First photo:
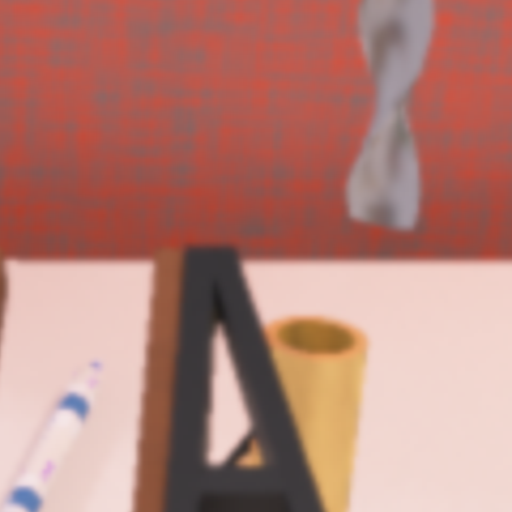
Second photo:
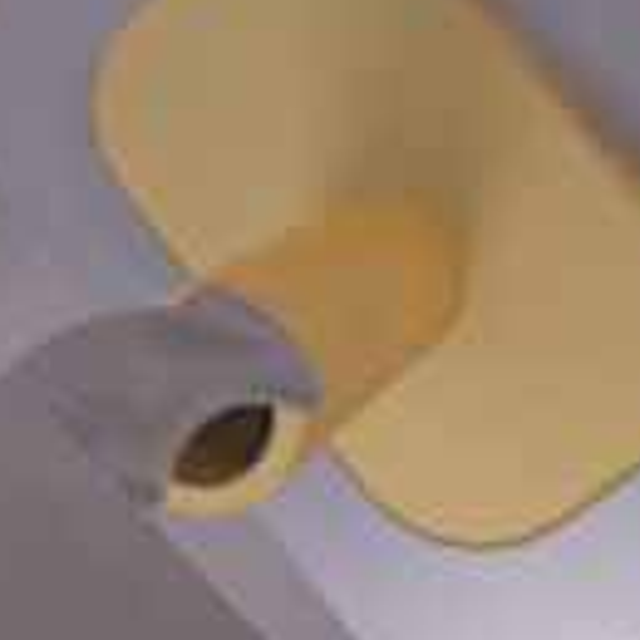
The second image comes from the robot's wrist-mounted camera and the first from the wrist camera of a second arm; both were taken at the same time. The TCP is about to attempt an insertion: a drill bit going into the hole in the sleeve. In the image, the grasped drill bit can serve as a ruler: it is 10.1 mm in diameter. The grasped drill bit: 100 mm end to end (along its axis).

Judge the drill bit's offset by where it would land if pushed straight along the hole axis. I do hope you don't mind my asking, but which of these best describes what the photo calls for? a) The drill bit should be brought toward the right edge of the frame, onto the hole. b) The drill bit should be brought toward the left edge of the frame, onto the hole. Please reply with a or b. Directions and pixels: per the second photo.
b
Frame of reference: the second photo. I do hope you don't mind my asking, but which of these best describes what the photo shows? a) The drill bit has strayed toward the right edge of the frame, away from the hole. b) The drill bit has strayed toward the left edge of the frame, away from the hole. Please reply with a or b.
a
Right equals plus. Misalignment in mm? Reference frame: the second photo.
9 mm
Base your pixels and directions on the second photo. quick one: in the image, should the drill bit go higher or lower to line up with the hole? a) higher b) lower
b
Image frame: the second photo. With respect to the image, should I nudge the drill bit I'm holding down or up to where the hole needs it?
down
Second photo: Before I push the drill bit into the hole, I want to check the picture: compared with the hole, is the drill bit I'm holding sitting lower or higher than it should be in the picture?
higher
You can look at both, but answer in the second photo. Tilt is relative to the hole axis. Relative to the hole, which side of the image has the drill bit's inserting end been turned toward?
Right
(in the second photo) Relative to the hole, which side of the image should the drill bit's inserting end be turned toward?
Left
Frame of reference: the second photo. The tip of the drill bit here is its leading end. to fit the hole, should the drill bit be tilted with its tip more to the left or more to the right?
left
